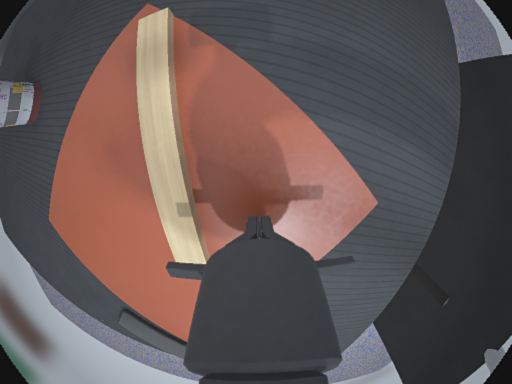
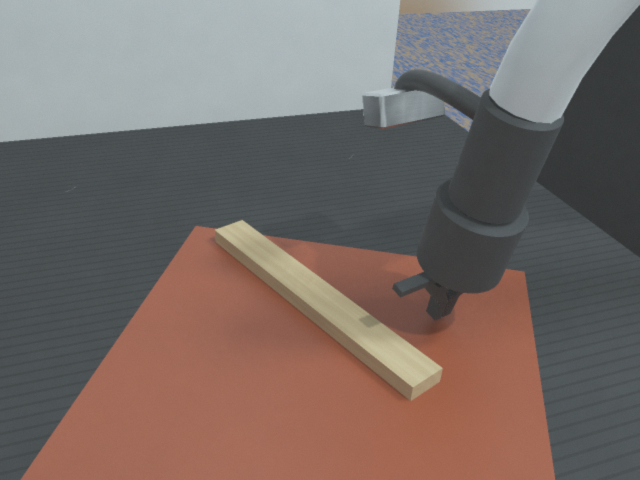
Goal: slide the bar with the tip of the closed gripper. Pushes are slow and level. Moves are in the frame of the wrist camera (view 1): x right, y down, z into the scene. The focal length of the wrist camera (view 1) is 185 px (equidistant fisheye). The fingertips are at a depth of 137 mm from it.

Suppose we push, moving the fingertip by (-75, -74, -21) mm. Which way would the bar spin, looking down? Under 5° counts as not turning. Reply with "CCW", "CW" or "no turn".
no turn
